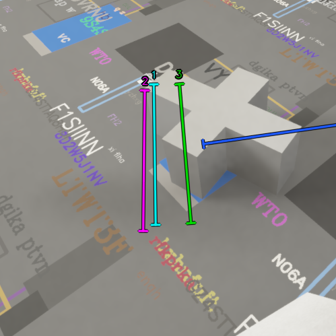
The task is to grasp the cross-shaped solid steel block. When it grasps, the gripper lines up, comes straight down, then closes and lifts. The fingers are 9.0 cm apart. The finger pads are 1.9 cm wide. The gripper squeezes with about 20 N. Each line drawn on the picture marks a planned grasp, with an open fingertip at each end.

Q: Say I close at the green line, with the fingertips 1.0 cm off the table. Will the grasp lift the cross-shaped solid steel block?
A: Yes
